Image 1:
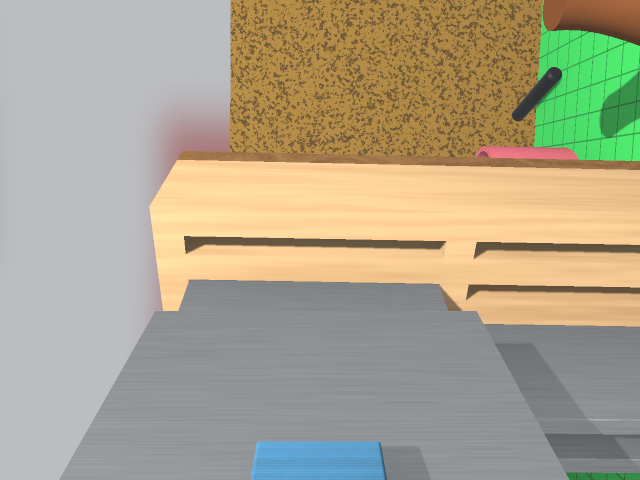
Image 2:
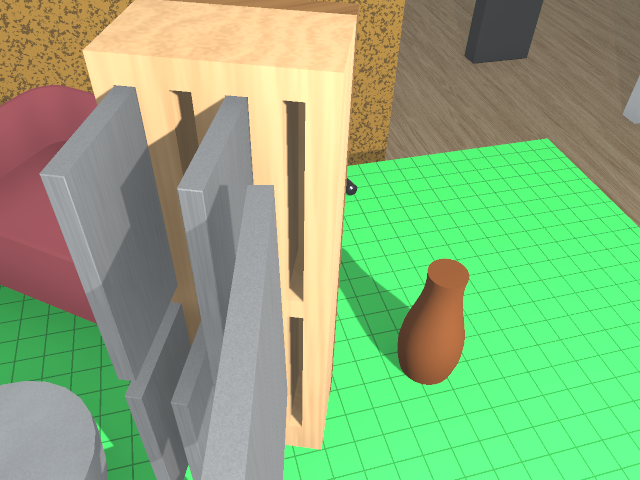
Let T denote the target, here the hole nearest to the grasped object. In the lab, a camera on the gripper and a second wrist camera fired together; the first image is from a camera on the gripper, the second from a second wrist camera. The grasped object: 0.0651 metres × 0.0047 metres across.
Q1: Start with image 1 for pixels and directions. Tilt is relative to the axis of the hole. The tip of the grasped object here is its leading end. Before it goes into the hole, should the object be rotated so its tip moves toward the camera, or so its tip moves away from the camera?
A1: It should be rotated so its tip moves toward the camera.
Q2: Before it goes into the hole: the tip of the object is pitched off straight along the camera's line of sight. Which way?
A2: Away from the lens
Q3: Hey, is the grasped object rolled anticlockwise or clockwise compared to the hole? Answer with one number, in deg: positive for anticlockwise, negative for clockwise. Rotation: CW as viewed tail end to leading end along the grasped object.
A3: +1.5
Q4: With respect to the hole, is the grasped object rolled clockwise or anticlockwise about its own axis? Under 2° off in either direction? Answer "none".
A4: none
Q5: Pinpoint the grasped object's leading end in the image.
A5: x=315, y=320
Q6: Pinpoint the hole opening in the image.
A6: x=315, y=247
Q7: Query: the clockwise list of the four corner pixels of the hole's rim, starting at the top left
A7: x=183, y=236, x=446, y=241, x=443, y=258, x=185, y=254
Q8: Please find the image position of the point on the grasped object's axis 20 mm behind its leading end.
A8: x=315, y=378
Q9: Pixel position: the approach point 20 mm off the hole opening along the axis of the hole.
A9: x=315, y=292
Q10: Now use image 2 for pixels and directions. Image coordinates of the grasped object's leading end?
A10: x=271, y=305
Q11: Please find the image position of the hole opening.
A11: x=294, y=216
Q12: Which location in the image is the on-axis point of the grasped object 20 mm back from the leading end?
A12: x=264, y=384
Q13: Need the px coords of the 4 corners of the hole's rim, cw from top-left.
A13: x=281, y=100, x=305, y=102, x=303, y=301, x=286, y=299
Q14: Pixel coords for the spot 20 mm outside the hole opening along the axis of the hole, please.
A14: x=279, y=271
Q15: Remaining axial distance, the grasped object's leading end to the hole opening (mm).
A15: 30.3 mm
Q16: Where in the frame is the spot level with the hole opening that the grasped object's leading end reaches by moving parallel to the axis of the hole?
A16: x=294, y=216
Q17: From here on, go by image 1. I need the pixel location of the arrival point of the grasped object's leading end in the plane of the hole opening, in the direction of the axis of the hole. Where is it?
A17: x=315, y=247
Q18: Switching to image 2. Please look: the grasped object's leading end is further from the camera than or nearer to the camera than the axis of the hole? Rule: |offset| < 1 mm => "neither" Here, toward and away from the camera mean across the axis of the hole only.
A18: neither
